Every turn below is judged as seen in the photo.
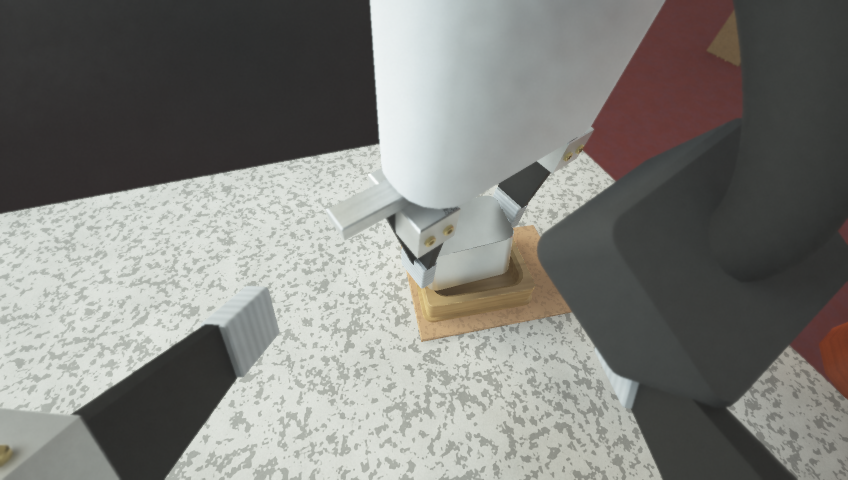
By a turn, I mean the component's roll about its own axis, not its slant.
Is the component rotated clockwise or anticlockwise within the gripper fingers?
clockwise
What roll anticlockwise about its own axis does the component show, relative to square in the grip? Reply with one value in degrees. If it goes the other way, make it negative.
-24.8
